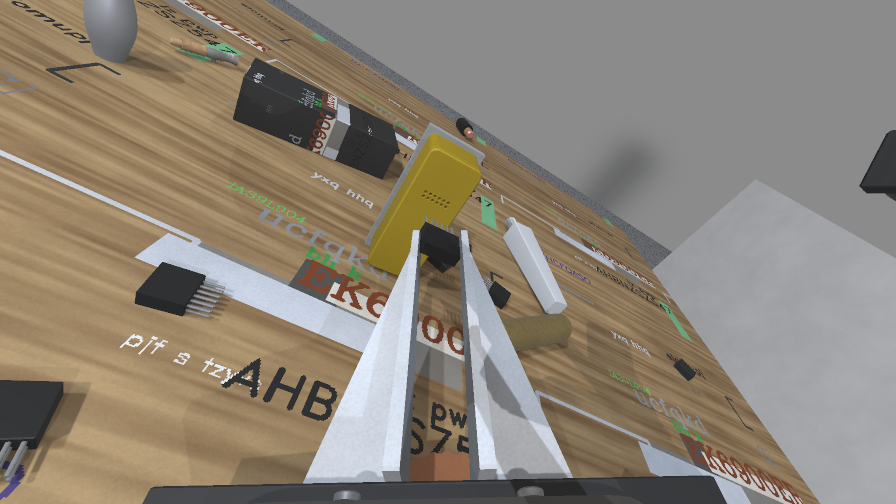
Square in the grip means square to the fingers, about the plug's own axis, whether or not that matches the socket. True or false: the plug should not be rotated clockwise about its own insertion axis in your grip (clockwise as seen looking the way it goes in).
True
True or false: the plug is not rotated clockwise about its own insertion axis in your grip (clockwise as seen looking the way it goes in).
False
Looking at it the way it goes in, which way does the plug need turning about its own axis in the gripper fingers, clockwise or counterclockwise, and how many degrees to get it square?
30° counterclockwise
